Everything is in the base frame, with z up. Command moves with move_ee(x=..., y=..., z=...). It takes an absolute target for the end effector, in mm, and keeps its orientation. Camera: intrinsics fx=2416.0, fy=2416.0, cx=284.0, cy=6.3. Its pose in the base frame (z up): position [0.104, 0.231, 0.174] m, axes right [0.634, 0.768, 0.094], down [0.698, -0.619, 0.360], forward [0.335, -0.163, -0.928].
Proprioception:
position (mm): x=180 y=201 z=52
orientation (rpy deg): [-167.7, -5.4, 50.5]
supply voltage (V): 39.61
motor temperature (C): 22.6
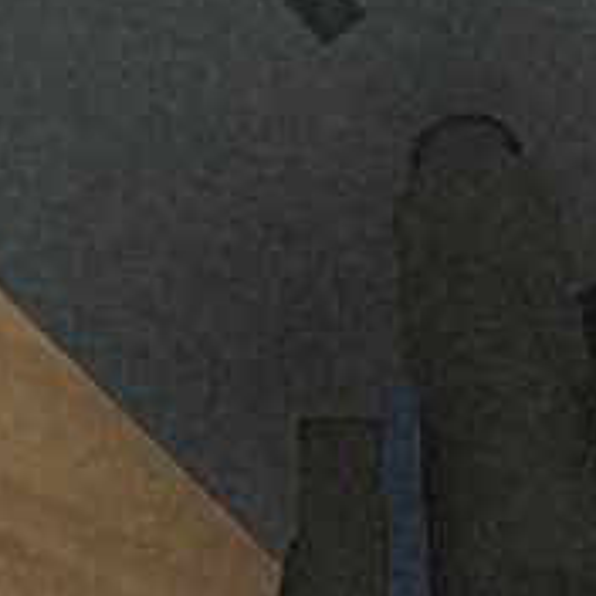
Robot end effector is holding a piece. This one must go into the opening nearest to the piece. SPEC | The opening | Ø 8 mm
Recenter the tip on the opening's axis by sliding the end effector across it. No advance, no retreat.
move_ee(x=180, y=201, z=52)

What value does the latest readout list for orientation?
[-167.7, -5.4, 50.5]

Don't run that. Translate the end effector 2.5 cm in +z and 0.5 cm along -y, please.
move_ee(x=180, y=196, z=77)
